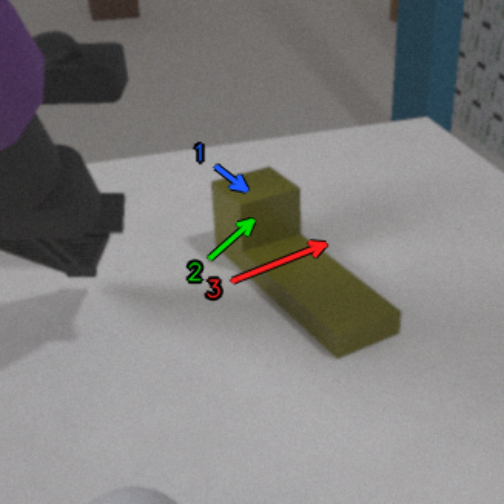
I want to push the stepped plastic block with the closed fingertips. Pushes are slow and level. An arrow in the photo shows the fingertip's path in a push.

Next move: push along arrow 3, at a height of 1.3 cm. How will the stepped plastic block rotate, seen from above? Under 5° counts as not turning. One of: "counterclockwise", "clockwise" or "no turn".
counterclockwise
